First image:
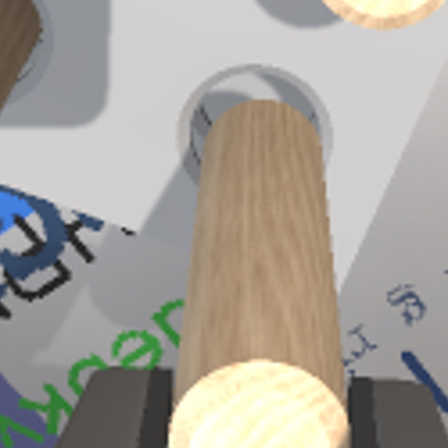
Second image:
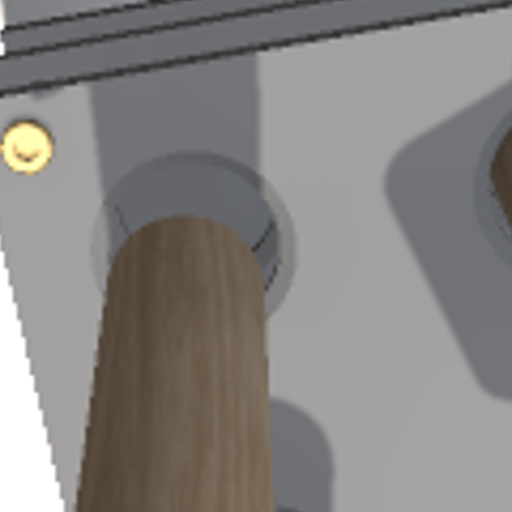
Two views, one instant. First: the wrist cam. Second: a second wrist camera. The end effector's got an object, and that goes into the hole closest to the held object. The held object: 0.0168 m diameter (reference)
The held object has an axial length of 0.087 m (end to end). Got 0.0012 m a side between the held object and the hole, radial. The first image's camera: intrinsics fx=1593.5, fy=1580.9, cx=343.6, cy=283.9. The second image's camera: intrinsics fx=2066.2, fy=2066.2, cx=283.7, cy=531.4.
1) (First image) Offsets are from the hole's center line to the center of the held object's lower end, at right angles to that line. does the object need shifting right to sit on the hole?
no
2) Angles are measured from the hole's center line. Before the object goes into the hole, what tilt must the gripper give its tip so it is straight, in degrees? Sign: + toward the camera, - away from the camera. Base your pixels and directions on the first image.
+2°
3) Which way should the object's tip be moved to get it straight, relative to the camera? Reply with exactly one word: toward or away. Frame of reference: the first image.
toward
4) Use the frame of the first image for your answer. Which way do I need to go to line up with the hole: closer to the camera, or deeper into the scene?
Deeper into the scene.
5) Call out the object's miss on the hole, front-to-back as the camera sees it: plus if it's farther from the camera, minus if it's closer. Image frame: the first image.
-0.7 mm
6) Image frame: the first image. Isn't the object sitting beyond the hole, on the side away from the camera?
No
